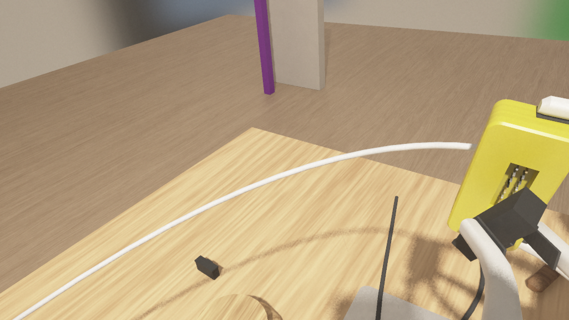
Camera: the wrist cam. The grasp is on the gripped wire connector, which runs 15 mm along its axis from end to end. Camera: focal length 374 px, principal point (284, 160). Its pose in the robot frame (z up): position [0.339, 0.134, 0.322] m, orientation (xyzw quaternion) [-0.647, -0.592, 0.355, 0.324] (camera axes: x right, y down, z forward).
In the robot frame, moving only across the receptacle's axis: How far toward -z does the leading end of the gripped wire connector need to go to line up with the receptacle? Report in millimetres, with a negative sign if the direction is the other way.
0.0

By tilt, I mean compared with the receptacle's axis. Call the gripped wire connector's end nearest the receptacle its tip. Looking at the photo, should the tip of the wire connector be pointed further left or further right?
It should be pointed further left.

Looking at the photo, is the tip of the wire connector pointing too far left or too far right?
It's pointing too far right.

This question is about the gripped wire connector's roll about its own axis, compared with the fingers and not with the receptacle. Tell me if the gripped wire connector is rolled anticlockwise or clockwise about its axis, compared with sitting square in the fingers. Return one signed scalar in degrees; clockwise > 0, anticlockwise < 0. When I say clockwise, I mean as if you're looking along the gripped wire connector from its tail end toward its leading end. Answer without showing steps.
+25

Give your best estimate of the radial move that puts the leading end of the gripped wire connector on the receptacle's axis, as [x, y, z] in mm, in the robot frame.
[0.1, 0.2, 0.0]

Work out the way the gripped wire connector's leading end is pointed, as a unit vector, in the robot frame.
[-0.70, 0.71, 0.02]

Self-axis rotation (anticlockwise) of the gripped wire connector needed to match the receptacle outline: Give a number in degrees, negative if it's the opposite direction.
+24

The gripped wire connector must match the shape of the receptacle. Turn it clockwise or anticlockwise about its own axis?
anticlockwise

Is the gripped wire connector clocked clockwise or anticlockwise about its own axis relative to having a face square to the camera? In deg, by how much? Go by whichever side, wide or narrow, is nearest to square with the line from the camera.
clockwise, 22 degrees

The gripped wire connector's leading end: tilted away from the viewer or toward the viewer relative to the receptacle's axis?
away

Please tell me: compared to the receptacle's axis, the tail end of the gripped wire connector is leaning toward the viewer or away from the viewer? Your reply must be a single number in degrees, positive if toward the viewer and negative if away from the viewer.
+7

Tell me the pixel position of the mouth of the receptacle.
(510, 193)

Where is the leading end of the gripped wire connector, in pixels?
(505, 212)

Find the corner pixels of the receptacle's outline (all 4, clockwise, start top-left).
(510, 162), (539, 171), (509, 221), (484, 212)

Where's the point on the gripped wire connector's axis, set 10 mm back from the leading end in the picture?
(495, 228)

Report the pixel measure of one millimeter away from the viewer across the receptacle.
2.0

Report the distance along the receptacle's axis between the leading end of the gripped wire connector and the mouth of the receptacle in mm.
10.7 mm

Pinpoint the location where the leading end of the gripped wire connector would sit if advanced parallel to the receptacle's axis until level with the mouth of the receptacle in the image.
(509, 193)
